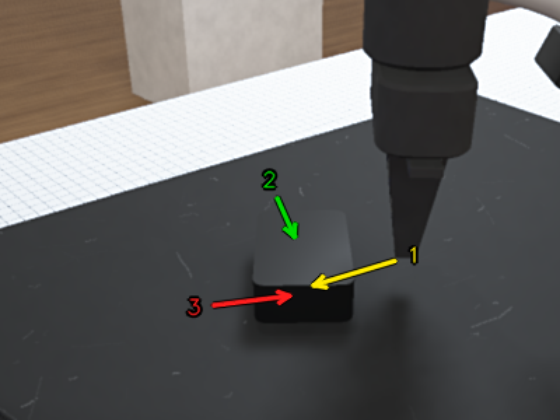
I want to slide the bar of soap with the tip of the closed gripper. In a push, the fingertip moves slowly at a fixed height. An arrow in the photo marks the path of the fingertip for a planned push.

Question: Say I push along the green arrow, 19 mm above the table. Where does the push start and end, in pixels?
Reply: From (277, 198) to (294, 236)

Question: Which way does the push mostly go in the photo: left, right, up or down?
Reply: down

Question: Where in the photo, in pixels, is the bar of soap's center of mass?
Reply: (302, 262)

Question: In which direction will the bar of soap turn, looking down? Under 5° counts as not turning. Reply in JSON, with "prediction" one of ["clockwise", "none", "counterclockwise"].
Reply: {"prediction": "none"}
